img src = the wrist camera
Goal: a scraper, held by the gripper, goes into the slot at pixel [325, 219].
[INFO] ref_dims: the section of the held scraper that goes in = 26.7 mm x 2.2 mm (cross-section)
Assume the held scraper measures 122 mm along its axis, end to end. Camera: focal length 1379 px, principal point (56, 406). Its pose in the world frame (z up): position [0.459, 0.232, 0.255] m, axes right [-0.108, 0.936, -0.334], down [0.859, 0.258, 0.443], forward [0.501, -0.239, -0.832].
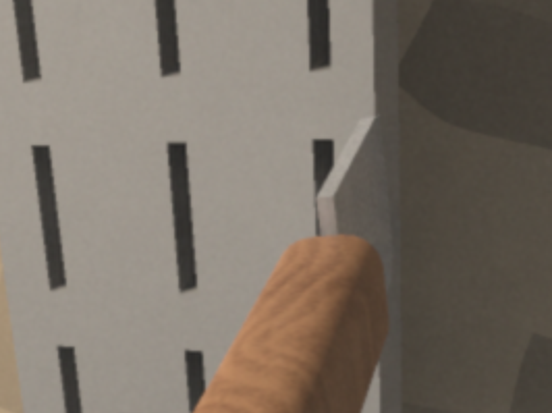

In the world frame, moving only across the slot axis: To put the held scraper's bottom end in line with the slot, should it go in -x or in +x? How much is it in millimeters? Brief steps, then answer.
Move right ≈ -6.1 mm, along [0.21, 0.98, 0.00]
Move away from the camera ≈ 11.0 mm, along [0.98, -0.21, 0.00]
x: -6.1 × 0.21 + 11.0 × 0.98 = 9.5 mm
Answer: +x, 9.5 mm
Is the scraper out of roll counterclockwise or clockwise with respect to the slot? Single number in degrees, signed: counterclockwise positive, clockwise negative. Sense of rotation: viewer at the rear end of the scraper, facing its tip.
5
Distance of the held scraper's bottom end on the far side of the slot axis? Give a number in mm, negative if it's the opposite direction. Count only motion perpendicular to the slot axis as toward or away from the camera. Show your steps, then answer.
Tip at (383, 185), slot at (325, 219)
Gap along the axis ≈ 4.3 mm
Pushed straight in, it lands at (386, 177)
Its miss has a component of 63.4 px toward the camera
Scale that way ≈ 5.74 px/mm
Offset = 63.4 / 5.74 = 11.0 mm
Answer: -11.0
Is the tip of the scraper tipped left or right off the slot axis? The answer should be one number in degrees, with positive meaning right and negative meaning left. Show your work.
Tip at (383, 185)
50 mm back along its center line: (331, 302)
If it were straight, that would be at (331, 302)
The difference has a component of 0.0 px left
At about 7.63 px/mm, that's 0.0 / 7.63 = 0.0 mm
Its rear end leans asin(0.0 / 50) = 0° that way
Answer: 0
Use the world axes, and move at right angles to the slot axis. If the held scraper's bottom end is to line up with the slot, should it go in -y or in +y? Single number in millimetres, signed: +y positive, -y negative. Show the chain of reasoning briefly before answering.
Move right ≈ -6.1 mm, along [0.21, 0.98, 0.00]
Move away from the camera ≈ 11.0 mm, along [0.98, -0.21, 0.00]
y: -6.1 × 0.98 + 11.0 × -0.21 = -8.3 mm
Answer: -8.3
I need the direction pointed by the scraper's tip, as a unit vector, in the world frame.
[0.00, 0.00, -1.00]
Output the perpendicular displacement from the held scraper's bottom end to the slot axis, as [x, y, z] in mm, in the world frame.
[9.5, -8.3, 0.0]
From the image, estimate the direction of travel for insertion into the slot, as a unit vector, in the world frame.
[0.00, 0.00, -1.00]
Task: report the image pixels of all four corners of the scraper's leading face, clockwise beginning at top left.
(372, 116), (379, 115), (393, 252), (386, 252)
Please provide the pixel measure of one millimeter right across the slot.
5.9
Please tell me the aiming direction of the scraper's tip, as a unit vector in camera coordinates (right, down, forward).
[0.33, -0.44, 0.83]
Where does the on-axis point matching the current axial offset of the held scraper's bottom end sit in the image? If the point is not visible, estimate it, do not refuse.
(321, 228)
